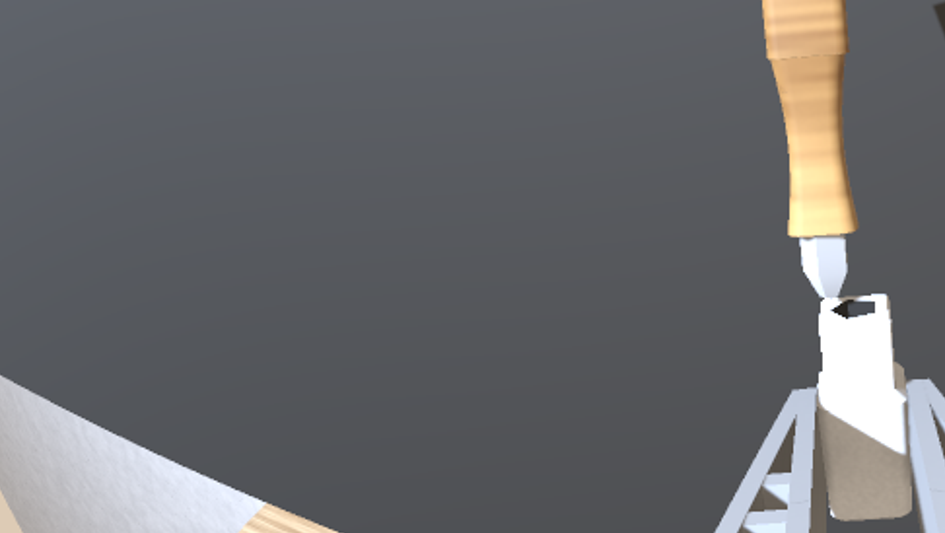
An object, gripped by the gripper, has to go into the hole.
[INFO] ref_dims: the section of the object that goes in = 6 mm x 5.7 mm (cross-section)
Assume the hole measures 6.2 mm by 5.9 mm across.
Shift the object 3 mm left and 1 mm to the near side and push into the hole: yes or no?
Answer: No. That move goes the wrong way. Tilt the object's back end 3° to the near side, pivoting on its tip. Move the object 3 mm right and 1 mm to the near side. Then slide it straight in.
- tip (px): (829, 295)
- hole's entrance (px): (854, 308)
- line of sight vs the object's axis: 70°
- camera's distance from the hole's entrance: 10.3 cm
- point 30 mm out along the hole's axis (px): (834, 80)
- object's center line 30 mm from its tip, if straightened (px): (806, 67)
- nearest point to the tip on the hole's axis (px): (853, 294)
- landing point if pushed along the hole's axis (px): (831, 309)
